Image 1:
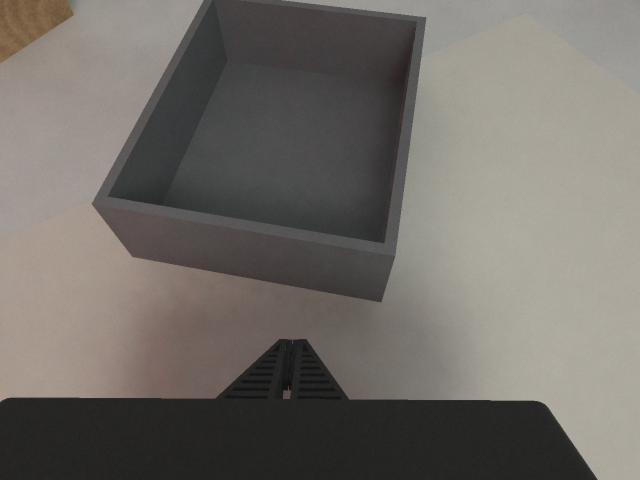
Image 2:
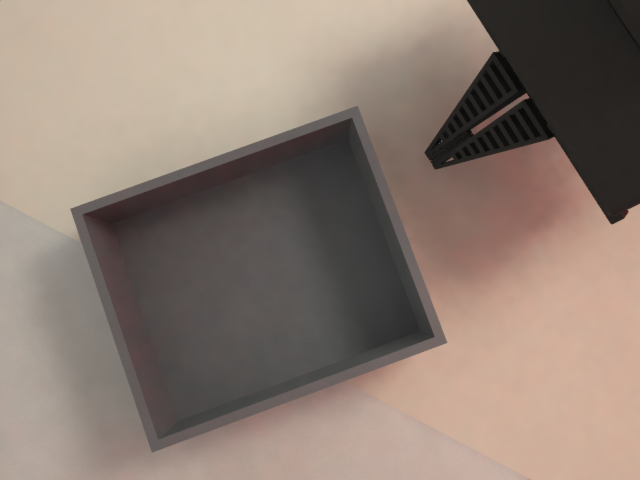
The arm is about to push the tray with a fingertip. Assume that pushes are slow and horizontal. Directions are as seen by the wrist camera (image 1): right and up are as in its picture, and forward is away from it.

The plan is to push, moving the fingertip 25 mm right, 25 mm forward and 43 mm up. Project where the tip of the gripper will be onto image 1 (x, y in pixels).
[358, 222]

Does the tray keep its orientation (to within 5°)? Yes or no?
No

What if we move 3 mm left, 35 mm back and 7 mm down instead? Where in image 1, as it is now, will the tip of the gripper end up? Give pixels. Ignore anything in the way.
[273, 400]

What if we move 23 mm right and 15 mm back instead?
[362, 354]
